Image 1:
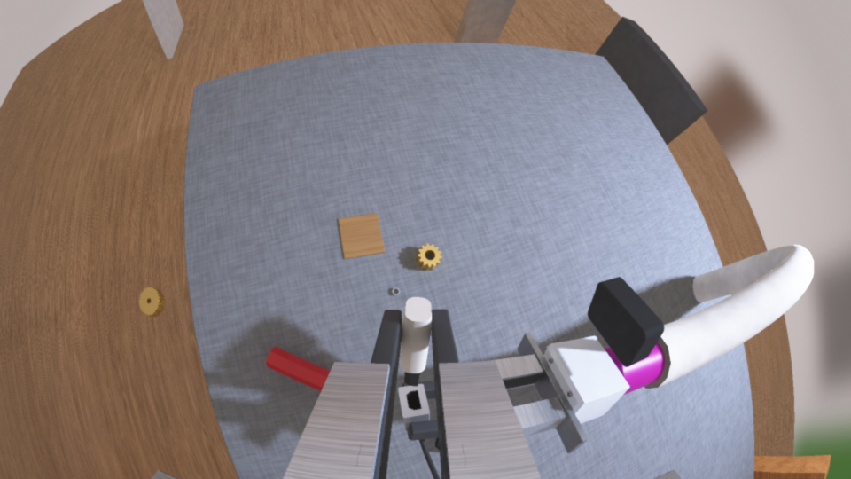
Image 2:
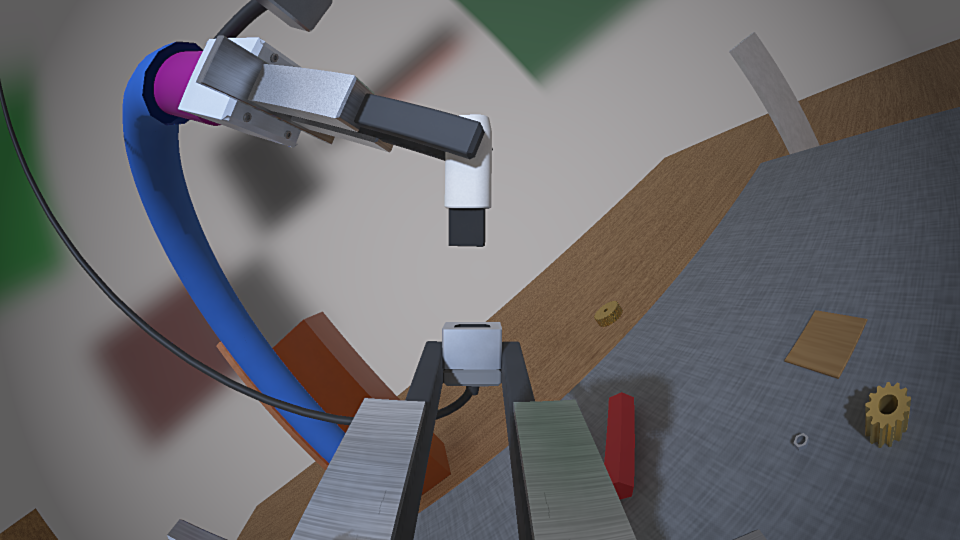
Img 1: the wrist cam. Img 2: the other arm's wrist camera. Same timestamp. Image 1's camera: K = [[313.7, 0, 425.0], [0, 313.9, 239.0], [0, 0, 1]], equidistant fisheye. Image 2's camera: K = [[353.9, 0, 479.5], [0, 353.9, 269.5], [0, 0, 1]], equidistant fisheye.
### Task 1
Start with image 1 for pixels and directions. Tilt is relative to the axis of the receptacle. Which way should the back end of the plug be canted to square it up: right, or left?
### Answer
It should be canted left.
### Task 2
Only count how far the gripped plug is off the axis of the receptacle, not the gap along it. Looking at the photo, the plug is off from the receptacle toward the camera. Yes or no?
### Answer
Yes
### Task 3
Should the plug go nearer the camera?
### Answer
No
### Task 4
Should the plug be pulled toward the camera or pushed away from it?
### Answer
pushed
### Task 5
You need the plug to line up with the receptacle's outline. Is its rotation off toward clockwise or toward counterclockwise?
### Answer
It's off toward clockwise.
